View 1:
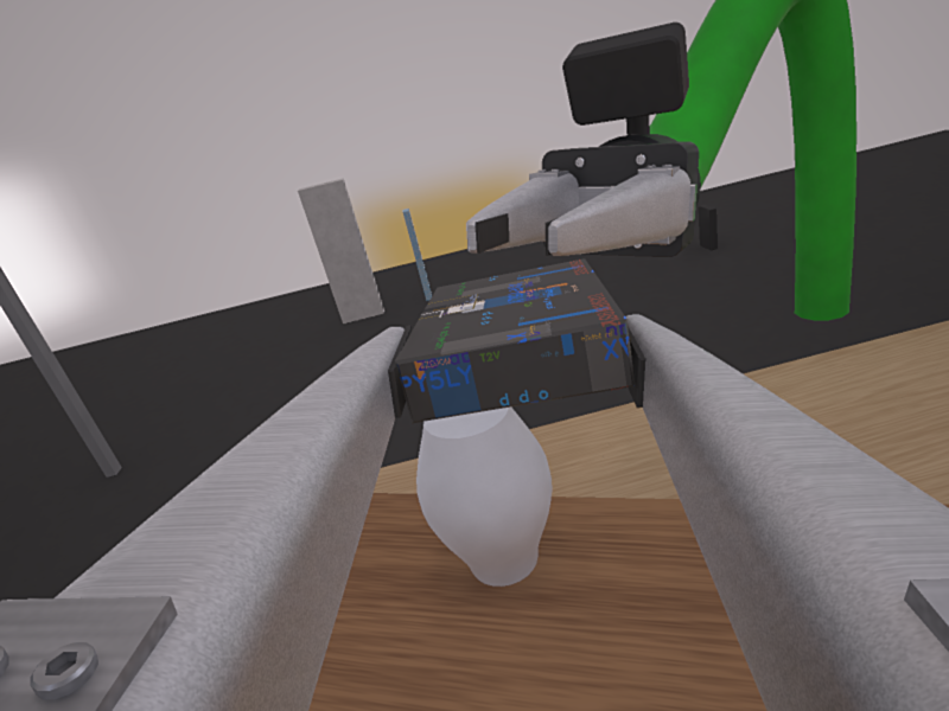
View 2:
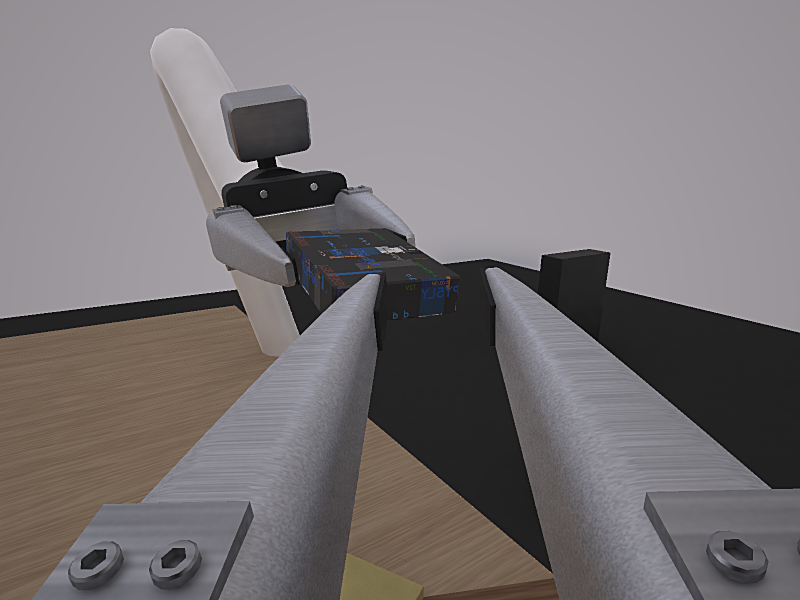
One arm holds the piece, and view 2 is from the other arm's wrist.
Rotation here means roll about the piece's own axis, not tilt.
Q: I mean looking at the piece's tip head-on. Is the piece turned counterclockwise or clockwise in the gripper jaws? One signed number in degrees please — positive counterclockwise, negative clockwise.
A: -8
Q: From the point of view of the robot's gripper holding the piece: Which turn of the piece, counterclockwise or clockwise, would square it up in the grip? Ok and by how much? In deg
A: 8° clockwise
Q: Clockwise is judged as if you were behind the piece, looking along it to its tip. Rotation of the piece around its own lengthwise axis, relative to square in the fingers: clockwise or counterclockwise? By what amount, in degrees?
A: 8° counterclockwise
